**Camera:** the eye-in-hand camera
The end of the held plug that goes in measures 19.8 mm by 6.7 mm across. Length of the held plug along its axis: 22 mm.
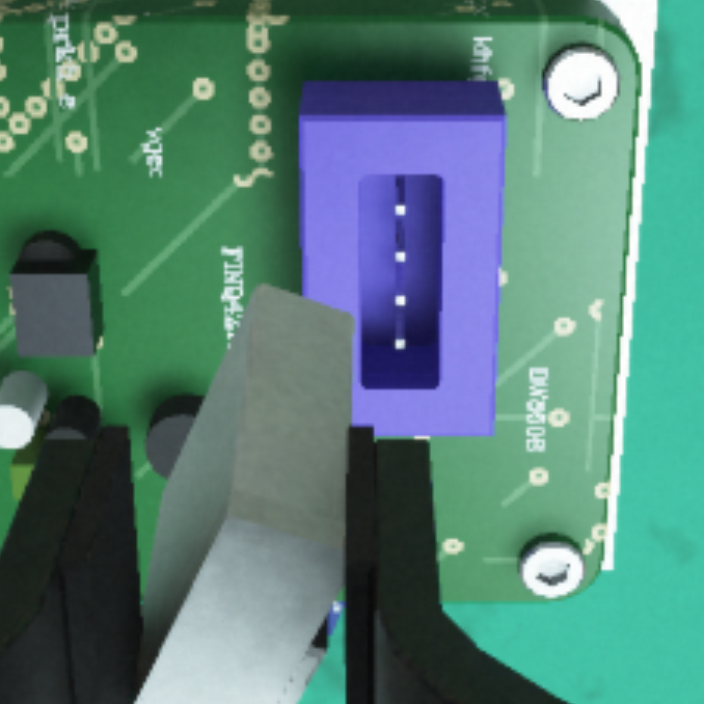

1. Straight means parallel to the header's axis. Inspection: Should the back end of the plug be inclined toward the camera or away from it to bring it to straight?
The back end should be inclined 10° toward the camera.
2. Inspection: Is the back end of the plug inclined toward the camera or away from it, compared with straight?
The back end is inclined 10° away from the camera.
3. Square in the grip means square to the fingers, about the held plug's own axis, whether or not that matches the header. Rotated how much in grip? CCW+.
-22°
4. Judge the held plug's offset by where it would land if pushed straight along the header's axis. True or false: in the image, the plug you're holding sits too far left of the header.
True
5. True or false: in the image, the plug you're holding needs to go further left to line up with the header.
False
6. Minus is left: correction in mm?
10.4 mm
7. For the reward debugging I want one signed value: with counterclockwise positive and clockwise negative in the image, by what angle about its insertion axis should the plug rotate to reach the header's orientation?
22°
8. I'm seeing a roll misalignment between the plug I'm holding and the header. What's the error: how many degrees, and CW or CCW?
22° CW
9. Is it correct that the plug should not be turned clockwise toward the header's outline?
Yes
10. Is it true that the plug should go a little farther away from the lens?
Yes
